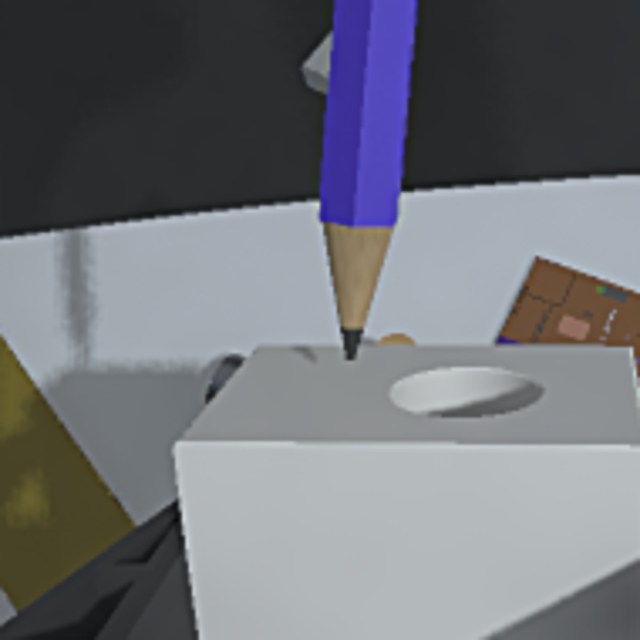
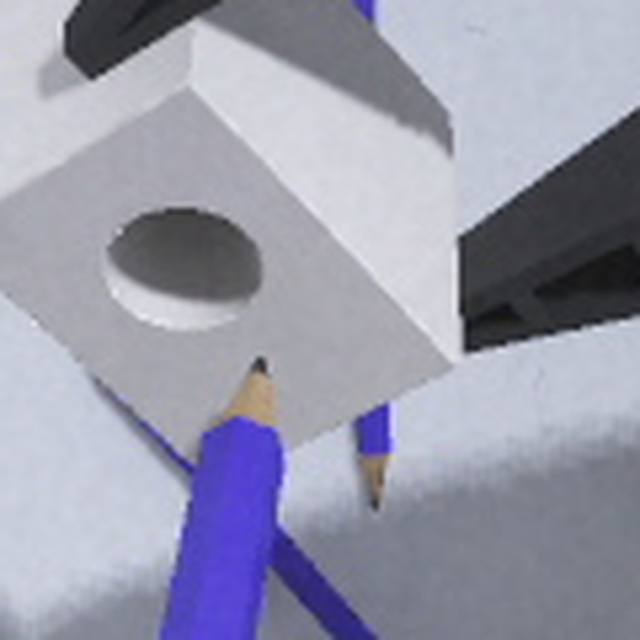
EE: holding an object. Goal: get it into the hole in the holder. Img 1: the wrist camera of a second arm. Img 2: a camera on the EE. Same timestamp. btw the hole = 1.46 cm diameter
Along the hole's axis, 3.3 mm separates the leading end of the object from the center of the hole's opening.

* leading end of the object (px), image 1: (350, 359)
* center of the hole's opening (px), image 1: (465, 390)
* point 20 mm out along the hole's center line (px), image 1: (463, 185)
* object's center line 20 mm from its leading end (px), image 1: (363, 152)
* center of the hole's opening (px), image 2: (183, 269)
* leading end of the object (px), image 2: (260, 360)
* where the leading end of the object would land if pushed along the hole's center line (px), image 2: (261, 337)
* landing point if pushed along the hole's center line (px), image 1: (351, 392)

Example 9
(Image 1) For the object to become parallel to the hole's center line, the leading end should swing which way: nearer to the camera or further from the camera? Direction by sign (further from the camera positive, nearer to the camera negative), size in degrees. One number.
+0.9

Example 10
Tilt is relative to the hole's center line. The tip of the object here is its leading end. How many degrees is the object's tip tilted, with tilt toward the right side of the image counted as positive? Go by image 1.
-5.7°

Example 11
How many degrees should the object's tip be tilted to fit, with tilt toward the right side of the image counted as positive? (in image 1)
5.7°
